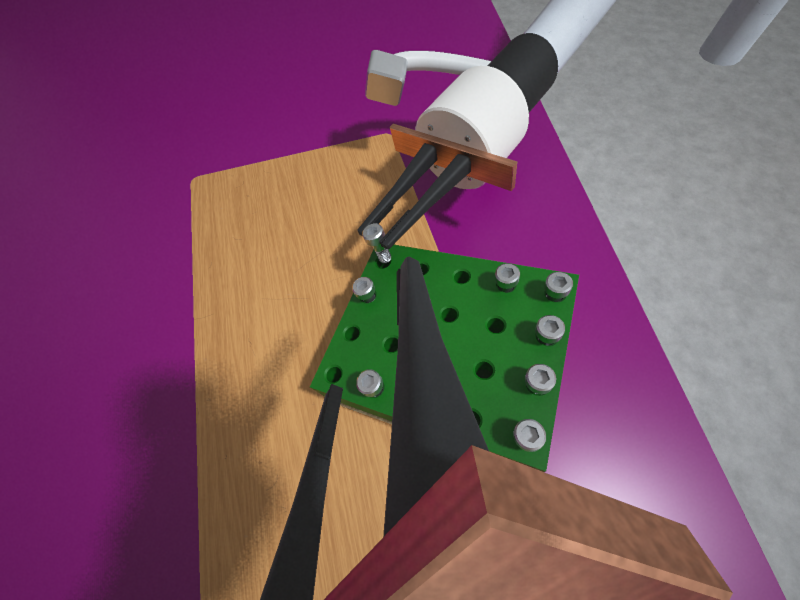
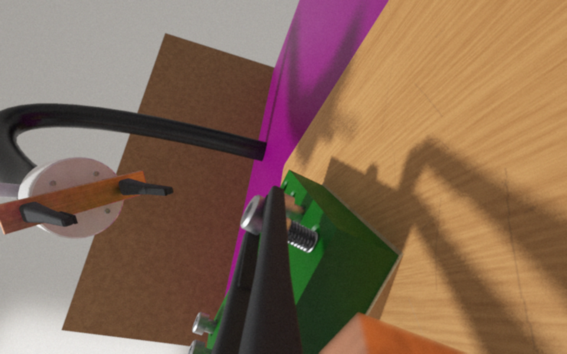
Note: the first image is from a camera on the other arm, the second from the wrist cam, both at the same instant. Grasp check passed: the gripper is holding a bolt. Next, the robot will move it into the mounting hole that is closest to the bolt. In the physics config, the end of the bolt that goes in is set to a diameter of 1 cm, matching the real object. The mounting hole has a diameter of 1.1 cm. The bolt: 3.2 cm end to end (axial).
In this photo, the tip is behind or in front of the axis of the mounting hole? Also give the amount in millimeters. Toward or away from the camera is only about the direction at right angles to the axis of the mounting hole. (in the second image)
3 mm in front

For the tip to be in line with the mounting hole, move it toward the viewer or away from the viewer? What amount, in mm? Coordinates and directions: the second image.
3 mm away

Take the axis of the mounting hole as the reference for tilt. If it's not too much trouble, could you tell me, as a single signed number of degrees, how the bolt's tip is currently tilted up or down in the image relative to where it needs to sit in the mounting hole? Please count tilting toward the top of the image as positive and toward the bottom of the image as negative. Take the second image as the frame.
-3.9°

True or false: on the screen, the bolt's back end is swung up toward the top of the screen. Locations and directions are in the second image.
True

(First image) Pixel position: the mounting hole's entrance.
(382, 261)

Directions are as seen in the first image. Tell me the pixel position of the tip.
(385, 258)

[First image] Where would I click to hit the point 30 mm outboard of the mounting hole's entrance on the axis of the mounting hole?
(372, 237)

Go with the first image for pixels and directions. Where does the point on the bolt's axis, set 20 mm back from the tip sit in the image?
(377, 241)

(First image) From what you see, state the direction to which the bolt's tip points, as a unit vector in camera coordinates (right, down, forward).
[0.28, 0.50, 0.82]

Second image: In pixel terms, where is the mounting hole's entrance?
(312, 237)

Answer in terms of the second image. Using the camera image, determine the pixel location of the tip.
(312, 242)

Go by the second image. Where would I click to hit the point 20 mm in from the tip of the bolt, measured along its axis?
(273, 222)

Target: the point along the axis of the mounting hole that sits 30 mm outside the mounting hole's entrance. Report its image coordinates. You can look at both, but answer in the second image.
(252, 212)

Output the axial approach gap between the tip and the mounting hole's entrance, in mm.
0

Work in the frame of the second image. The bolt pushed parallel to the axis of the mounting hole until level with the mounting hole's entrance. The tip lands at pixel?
(313, 243)

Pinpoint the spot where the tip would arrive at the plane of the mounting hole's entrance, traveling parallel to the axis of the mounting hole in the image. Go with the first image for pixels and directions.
(385, 258)

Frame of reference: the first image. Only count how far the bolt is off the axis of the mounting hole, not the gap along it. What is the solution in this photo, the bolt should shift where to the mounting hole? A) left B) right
A

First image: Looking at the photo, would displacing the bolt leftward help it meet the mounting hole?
Yes

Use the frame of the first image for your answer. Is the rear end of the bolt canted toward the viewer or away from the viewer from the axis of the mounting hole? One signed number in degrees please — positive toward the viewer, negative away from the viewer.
-3.2
